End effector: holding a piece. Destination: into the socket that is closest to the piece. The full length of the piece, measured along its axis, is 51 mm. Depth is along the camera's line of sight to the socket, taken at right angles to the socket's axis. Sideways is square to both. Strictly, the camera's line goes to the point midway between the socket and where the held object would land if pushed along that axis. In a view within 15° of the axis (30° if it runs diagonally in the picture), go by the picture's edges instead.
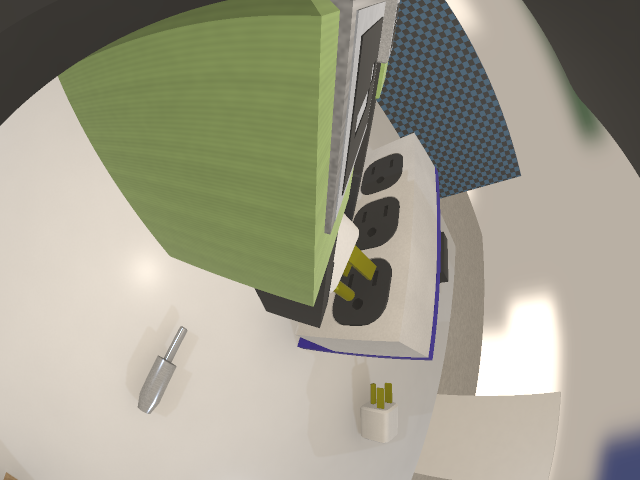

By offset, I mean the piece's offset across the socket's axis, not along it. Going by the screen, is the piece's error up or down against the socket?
The error is up on the screen.

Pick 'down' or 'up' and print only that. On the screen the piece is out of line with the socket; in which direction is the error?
up

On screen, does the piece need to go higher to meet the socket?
No

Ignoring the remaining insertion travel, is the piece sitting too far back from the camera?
Yes.

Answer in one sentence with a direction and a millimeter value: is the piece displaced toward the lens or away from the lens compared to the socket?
It is displaced 1 mm away from the lens.

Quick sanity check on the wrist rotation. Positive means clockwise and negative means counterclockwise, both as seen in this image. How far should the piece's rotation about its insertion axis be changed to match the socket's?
-13°

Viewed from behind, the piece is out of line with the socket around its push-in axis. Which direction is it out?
Clockwise
